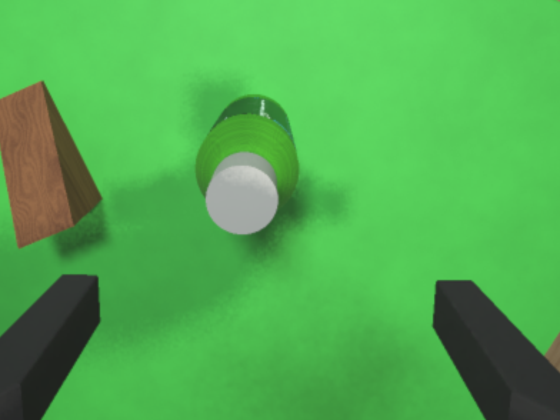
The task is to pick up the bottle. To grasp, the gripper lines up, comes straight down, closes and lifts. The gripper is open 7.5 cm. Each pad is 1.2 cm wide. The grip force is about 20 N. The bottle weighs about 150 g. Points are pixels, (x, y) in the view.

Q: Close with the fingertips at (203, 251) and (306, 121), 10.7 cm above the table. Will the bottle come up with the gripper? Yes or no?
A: Yes
